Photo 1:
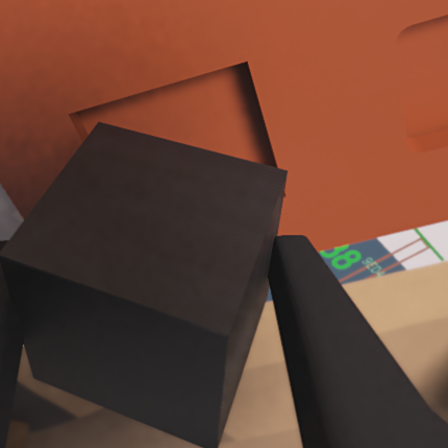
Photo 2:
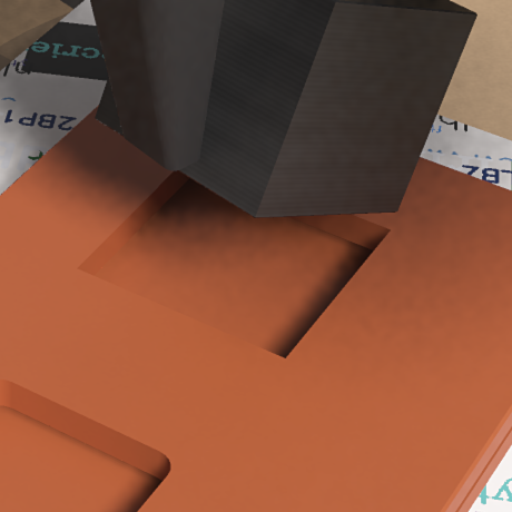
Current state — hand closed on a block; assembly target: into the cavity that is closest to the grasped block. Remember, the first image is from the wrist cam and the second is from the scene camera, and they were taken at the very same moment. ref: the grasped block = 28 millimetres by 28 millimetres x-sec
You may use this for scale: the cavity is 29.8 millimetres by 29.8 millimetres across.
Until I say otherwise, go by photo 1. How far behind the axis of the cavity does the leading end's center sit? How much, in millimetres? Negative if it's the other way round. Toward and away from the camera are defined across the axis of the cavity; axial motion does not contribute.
0
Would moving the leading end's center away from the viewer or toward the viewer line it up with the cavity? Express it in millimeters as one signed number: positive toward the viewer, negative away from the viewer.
0
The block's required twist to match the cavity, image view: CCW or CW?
CCW
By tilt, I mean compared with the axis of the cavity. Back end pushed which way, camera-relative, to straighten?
Toward the camera.
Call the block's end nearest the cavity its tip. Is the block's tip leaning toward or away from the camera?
It's leaning toward the camera.
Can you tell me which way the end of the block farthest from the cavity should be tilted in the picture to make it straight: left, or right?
Right
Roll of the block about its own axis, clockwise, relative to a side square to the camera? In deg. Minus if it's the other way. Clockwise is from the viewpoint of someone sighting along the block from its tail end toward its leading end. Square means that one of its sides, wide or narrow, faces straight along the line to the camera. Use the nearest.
-17
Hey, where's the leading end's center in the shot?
(187, 212)
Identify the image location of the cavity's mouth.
(183, 157)
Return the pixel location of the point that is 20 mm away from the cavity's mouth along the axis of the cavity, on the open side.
(191, 244)
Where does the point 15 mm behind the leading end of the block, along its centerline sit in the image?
(149, 288)
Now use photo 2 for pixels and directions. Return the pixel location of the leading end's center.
(246, 166)
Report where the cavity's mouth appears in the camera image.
(236, 248)
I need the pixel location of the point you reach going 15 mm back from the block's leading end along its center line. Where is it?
(287, 53)
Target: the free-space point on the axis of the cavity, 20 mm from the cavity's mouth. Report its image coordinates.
(250, 122)
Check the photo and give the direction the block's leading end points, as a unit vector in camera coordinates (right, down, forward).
[-0.28, 0.88, 0.38]
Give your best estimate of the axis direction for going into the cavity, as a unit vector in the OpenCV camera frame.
[-0.01, 0.74, 0.67]
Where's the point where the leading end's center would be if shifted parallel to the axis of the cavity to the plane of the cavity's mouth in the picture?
(236, 248)
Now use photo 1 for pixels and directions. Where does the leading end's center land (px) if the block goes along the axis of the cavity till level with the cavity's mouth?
(182, 157)
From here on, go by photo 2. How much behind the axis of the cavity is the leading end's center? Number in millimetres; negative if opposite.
0
